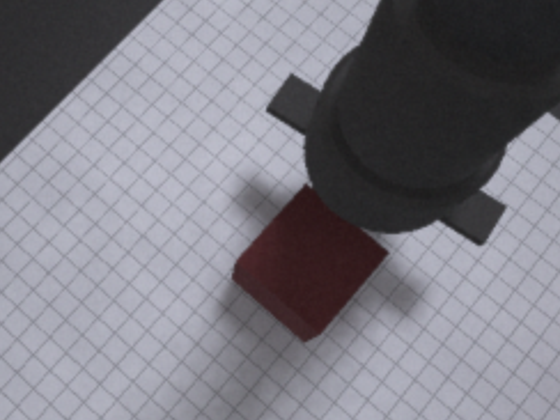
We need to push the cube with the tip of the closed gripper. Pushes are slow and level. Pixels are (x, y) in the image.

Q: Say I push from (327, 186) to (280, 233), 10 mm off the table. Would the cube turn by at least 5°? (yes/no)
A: yes
